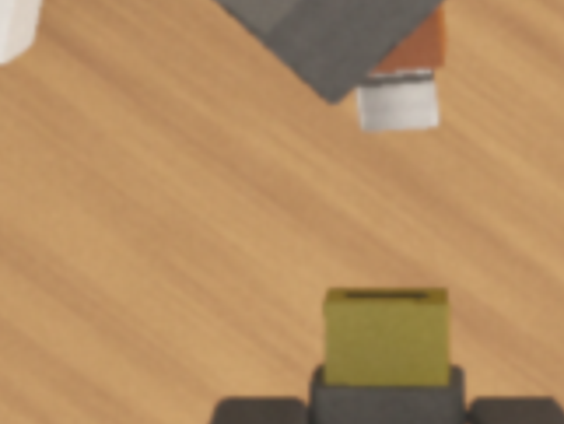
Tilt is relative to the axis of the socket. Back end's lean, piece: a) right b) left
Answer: b
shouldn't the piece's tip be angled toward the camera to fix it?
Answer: yes
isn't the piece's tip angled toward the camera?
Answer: no
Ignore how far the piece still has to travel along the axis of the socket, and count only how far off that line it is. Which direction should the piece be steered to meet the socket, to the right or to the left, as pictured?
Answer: It should be steered to the left.
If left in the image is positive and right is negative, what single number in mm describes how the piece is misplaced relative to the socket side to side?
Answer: -1.4 mm
